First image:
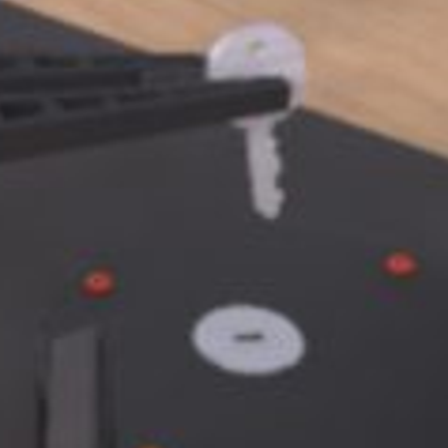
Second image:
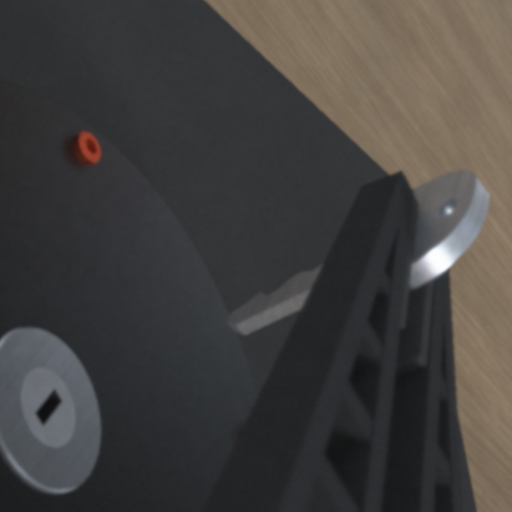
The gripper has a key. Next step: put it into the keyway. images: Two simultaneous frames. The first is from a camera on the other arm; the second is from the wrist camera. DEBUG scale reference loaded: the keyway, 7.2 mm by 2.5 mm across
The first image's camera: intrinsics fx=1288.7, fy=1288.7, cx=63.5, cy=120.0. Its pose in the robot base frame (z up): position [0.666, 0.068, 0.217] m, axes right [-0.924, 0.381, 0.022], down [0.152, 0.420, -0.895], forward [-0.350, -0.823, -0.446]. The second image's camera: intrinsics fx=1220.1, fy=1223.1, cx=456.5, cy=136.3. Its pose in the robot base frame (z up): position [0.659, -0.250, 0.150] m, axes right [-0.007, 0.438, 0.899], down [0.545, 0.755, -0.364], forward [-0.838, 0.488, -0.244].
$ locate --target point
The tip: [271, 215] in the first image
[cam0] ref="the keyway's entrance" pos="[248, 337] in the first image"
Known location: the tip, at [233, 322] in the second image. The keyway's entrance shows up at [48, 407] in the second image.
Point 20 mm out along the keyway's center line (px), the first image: [256, 268]
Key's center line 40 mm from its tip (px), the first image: [254, 54]
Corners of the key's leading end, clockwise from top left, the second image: [230, 313], [239, 323], [235, 332], [226, 321]
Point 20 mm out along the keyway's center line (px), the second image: [155, 366]
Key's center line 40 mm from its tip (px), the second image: [443, 221]
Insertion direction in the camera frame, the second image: [-0.90, 0.36, 0.24]
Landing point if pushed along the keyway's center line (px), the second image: [52, 391]
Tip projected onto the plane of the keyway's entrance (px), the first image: [258, 334]
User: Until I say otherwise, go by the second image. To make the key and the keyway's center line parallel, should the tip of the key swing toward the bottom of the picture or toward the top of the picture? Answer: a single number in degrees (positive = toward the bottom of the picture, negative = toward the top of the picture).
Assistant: -4
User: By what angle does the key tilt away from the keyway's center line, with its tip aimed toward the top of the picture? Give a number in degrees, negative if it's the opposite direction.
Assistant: -4
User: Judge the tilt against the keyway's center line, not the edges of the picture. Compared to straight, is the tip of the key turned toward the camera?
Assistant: No
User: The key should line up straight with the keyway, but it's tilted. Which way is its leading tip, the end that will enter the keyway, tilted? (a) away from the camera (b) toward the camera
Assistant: a
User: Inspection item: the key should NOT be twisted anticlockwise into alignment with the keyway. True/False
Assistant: True
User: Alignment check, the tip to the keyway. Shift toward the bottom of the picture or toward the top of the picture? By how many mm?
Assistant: Down, 2 mm
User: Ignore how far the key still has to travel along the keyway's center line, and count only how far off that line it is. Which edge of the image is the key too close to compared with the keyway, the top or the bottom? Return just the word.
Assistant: top
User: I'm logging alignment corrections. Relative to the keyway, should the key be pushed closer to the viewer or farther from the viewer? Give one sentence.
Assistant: It should be pushed closer to the viewer.
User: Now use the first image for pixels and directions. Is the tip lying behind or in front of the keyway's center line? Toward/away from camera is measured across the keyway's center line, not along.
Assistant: Behind
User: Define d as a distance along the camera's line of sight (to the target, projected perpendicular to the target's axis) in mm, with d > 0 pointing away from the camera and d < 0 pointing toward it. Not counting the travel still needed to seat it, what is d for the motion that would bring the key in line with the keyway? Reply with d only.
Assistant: -2
